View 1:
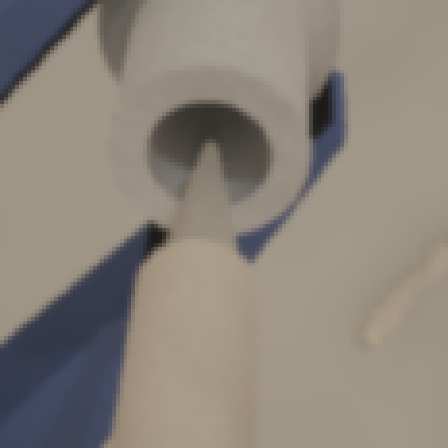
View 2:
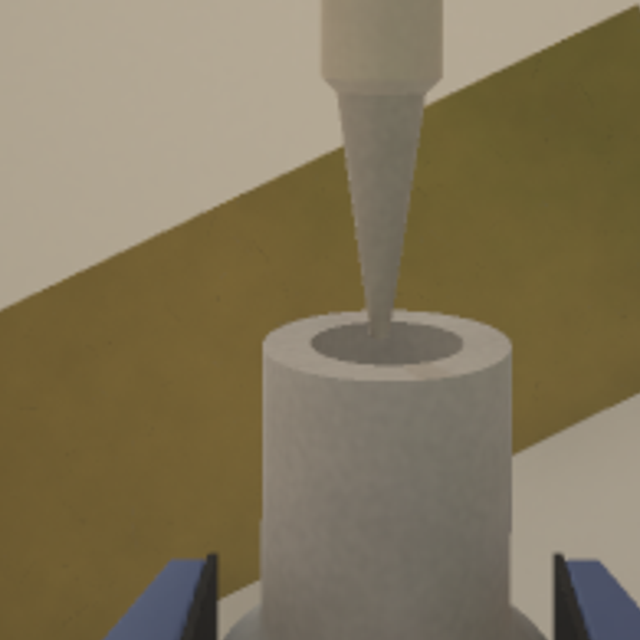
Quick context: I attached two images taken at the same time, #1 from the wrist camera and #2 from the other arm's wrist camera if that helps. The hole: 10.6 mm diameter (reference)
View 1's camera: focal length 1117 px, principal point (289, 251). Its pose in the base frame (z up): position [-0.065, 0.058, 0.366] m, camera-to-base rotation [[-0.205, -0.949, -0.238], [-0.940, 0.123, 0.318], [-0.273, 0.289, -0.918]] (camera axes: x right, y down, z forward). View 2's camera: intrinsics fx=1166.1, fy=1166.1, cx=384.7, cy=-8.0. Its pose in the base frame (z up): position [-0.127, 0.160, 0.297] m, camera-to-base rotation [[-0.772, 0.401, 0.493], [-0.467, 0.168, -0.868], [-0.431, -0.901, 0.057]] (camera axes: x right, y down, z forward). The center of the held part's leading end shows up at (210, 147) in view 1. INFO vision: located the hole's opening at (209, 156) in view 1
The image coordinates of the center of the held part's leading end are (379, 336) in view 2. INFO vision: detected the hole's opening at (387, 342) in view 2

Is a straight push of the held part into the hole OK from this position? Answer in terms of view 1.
Yes. It's lined up and straight, so guide it straight in.
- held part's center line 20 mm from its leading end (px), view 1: (196, 305)
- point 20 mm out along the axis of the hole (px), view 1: (195, 312)
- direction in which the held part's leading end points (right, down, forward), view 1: [-0.01, -0.62, 0.79]
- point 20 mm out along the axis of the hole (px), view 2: (388, 52)
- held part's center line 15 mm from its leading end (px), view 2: (381, 121)
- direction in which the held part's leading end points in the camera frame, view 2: [-0.01, 1.00, -0.01]
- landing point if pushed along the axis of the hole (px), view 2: (379, 338)
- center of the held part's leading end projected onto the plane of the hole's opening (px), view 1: (210, 146)
